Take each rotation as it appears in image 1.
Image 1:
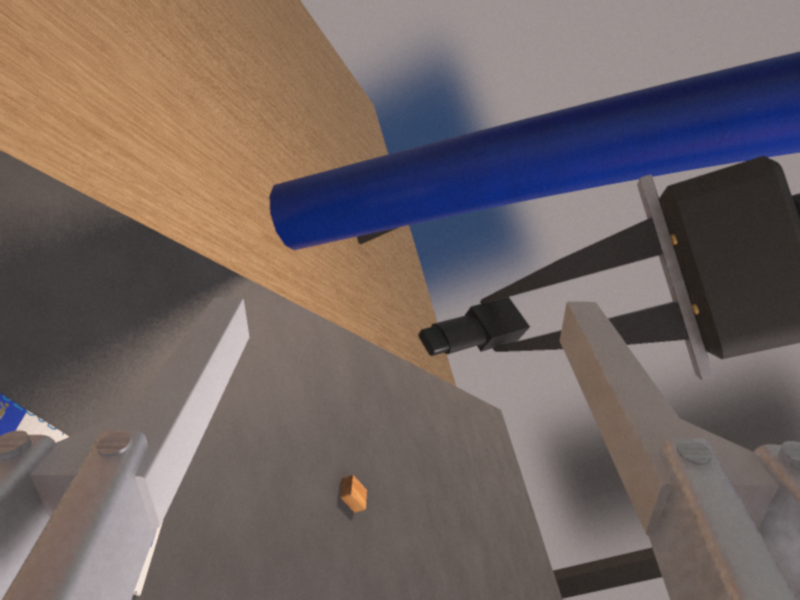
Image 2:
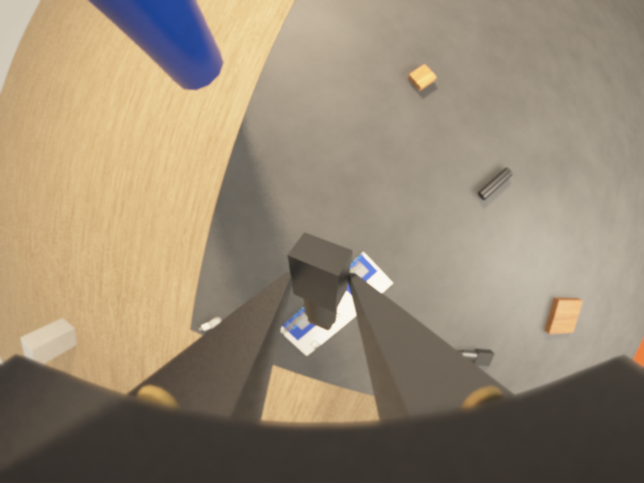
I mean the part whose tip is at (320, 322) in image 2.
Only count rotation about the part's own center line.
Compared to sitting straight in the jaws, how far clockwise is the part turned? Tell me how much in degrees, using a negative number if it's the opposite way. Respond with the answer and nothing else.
-27

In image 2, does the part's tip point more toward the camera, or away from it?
away

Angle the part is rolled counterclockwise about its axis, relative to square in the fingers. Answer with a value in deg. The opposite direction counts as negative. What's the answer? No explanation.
27
